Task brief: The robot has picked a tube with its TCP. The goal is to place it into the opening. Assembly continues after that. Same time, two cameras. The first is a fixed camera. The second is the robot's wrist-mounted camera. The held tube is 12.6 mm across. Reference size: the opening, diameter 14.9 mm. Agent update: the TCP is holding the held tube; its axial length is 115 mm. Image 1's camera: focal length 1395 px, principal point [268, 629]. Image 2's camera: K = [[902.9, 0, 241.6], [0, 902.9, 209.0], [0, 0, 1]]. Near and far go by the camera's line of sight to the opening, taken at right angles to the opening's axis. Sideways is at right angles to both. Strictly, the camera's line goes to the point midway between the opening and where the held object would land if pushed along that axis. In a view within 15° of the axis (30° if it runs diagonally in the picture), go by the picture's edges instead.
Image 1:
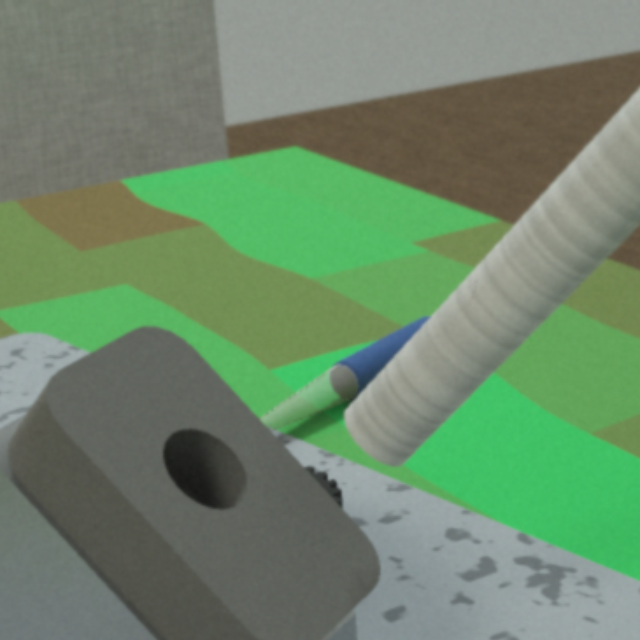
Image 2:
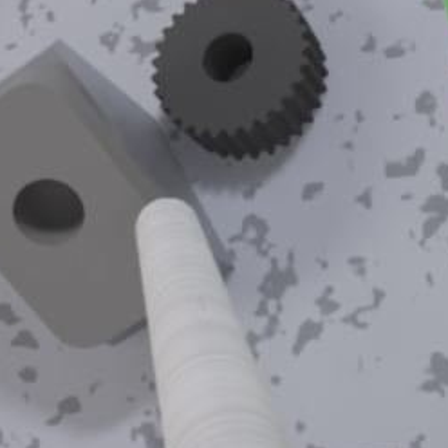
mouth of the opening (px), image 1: [206, 468]
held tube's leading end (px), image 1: [375, 435]
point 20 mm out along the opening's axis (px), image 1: [274, 390]
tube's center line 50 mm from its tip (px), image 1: [600, 199]
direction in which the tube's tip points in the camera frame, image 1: [-0.57, 0.56, 0.60]
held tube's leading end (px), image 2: [167, 229]
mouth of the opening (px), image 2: [48, 212]
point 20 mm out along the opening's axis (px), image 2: [32, 249]
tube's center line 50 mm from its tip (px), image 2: [192, 320]
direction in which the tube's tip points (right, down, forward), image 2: [-0.15, -0.24, 0.96]
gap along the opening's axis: 0.0122 m
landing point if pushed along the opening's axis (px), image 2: [169, 207]
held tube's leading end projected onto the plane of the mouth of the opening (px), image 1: [333, 478]

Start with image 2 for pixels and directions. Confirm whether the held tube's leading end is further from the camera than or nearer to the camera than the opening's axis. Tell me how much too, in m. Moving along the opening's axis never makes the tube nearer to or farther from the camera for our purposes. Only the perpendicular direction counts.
nearer, 0.0075 m

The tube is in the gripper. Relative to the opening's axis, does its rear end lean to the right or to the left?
right

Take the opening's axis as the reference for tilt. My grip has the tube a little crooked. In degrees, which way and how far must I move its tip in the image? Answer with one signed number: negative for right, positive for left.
-4°

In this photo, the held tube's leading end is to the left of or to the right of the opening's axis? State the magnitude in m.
right, 0.0241 m

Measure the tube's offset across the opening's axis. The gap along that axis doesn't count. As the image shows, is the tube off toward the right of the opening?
Yes

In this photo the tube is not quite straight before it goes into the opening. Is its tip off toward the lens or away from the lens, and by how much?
Away from the lens, 7°
